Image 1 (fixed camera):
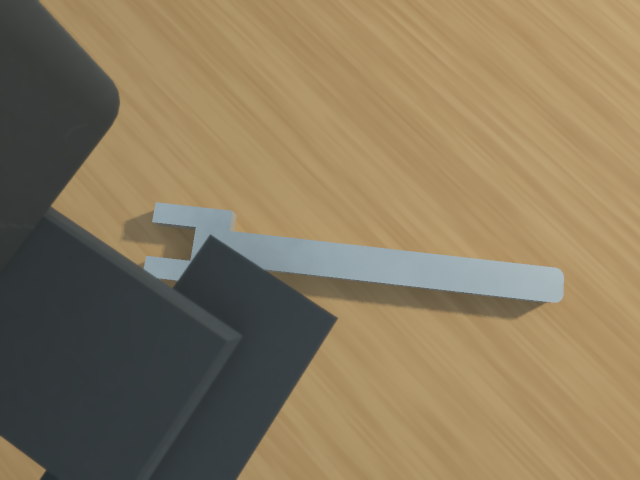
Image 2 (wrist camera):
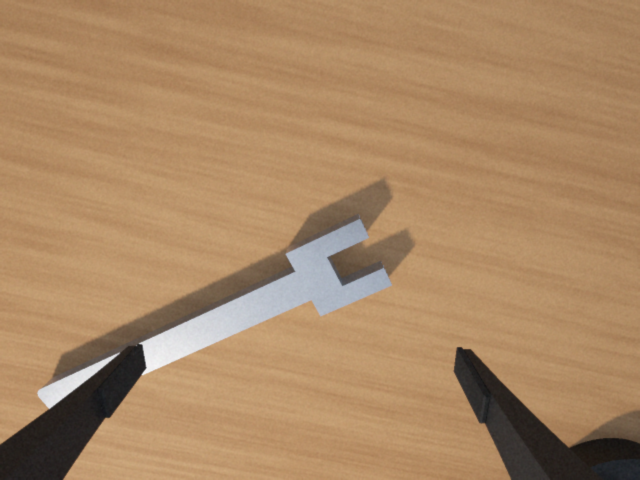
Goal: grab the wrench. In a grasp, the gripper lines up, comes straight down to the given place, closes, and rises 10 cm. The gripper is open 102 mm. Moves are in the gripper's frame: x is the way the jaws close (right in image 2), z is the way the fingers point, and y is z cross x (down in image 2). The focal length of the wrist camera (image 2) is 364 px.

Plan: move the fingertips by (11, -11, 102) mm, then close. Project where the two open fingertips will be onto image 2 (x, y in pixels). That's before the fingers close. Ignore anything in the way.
(244, 234) and (418, 235)

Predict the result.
It swings in the fingers, since they grip too far from its center of mass.
